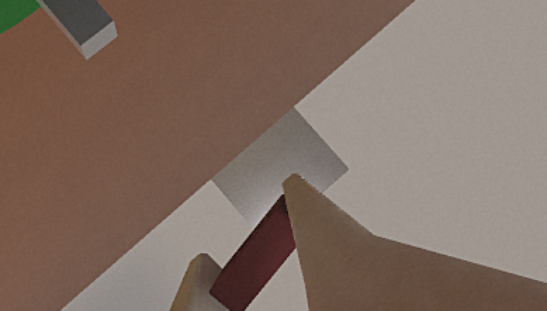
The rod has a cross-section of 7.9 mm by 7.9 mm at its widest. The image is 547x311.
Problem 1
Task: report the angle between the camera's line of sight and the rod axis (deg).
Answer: 69

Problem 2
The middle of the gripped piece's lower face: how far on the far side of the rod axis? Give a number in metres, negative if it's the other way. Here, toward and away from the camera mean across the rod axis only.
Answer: 0.0007

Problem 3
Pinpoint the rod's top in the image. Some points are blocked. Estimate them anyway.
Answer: (99, 40)

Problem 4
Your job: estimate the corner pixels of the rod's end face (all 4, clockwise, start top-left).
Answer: (80, 45), (113, 20), (117, 36), (86, 60)

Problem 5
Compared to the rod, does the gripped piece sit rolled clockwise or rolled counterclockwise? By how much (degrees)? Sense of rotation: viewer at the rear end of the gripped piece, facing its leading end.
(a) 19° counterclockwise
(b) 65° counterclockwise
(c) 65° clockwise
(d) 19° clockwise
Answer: a

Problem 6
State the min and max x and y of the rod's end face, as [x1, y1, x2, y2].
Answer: [80, 20, 117, 60]

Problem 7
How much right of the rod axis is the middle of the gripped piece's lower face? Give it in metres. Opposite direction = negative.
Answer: -0.0030

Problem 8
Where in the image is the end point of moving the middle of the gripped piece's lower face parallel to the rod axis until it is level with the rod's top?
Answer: (88, 51)

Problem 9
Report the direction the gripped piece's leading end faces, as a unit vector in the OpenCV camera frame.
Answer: [-0.78, -0.62, 0.11]

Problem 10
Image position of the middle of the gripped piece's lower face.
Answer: (247, 239)

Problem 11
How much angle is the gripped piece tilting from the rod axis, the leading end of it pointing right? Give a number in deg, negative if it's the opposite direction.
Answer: -11

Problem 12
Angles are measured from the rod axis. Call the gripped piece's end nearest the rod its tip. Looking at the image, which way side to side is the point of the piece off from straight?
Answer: Left

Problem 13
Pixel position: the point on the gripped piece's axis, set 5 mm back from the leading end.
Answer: (269, 256)
